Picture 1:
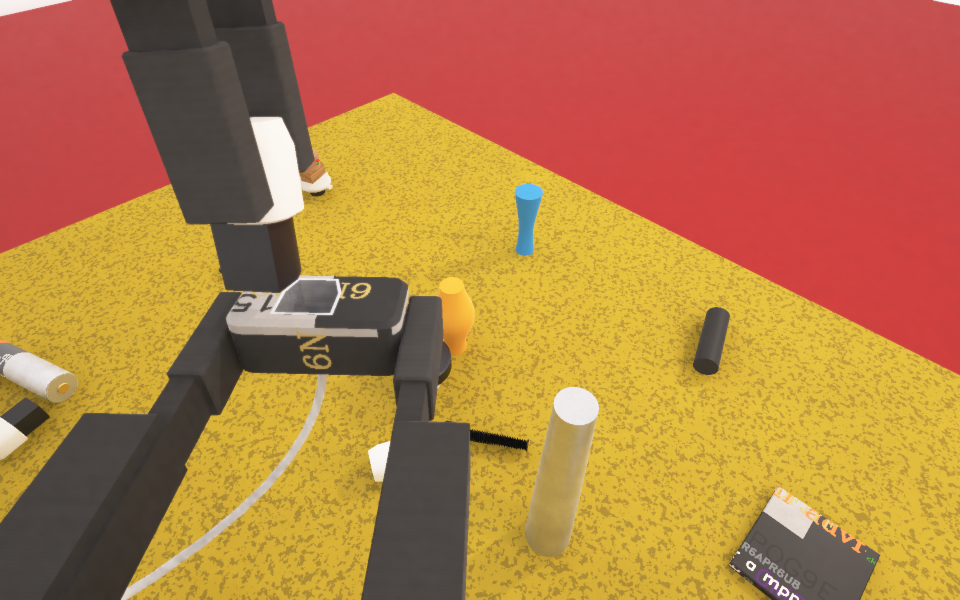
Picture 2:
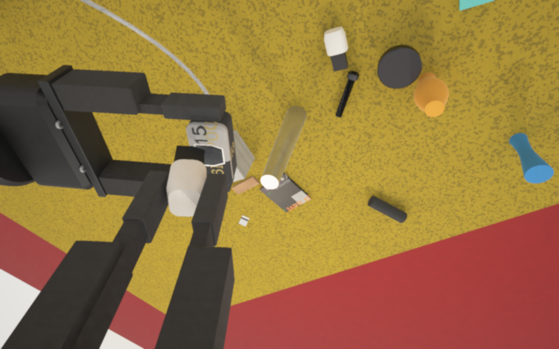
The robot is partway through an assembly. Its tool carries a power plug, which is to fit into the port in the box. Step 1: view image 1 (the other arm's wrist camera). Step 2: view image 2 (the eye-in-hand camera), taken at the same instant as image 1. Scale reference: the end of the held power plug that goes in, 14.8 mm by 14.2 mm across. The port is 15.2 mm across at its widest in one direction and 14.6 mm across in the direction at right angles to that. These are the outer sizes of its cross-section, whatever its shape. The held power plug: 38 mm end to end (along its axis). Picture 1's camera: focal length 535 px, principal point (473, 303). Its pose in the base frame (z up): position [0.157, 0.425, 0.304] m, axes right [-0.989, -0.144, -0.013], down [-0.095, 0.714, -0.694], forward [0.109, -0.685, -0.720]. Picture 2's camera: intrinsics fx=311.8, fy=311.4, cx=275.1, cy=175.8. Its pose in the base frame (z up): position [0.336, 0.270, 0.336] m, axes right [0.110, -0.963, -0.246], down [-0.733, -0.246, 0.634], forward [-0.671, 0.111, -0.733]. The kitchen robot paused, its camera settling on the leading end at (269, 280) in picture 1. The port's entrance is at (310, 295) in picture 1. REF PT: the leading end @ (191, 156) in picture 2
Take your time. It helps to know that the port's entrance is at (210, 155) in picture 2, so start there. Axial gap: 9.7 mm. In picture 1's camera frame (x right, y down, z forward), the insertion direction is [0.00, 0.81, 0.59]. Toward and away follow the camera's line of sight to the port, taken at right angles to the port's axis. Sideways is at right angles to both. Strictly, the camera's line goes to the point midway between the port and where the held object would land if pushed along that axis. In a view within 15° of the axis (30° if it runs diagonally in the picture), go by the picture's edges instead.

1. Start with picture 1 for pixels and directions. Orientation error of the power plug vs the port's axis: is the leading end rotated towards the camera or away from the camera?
Towards
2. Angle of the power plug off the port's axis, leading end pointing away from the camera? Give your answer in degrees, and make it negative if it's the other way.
-12
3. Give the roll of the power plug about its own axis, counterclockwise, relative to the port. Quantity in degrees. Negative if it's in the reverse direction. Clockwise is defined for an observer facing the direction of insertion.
-9
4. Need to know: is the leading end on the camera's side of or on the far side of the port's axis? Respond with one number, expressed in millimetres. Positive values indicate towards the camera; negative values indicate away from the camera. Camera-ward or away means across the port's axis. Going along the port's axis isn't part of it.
4.2
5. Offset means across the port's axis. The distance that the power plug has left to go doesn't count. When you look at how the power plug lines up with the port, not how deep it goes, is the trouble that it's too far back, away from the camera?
No
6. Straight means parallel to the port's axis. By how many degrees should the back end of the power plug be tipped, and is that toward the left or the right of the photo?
3°, toward the left.
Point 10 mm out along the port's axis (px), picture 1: (303, 264)
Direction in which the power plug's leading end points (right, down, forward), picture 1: [0.03, 0.91, 0.41]
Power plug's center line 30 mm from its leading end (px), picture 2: (186, 192)
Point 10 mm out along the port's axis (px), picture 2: (206, 166)
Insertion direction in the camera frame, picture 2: [0.07, -0.66, 0.75]
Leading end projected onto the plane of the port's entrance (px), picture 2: (195, 146)
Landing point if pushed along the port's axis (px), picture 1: (277, 311)
